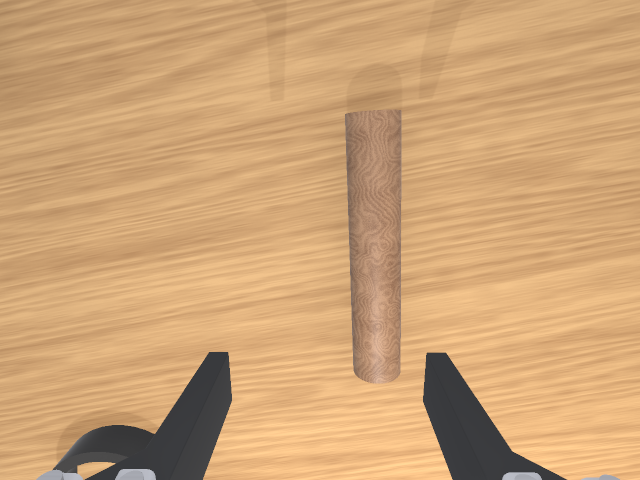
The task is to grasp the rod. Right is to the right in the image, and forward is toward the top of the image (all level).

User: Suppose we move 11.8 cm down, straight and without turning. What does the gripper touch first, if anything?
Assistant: The rod
